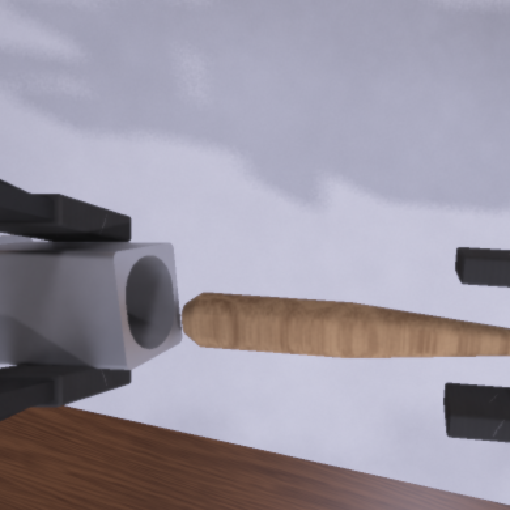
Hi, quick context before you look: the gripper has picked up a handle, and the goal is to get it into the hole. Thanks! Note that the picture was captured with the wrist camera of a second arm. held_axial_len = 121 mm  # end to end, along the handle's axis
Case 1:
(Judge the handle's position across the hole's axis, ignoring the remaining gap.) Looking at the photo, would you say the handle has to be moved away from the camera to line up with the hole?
No
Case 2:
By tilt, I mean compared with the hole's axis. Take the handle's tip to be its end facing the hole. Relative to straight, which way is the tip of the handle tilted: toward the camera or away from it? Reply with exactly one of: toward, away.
toward
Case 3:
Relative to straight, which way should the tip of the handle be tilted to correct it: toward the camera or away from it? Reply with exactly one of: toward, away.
away
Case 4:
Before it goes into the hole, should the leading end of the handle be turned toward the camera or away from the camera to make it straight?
away
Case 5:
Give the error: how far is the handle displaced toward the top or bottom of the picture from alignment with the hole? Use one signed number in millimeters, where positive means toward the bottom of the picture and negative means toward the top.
+3.5 mm
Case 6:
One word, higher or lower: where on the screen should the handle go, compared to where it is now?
higher
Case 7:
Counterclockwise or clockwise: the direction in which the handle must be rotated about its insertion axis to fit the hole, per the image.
clockwise
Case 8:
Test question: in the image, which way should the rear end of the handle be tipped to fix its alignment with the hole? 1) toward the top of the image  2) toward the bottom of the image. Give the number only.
1
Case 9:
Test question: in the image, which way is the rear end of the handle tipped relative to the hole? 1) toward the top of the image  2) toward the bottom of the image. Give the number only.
2
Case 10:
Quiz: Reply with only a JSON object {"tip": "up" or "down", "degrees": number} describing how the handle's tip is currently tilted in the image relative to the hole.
{"tip": "up", "degrees": 2}
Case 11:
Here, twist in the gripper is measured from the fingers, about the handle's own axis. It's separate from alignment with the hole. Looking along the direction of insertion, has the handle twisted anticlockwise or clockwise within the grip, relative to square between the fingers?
anticlockwise
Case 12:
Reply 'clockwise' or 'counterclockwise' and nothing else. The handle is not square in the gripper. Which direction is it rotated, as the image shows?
counterclockwise
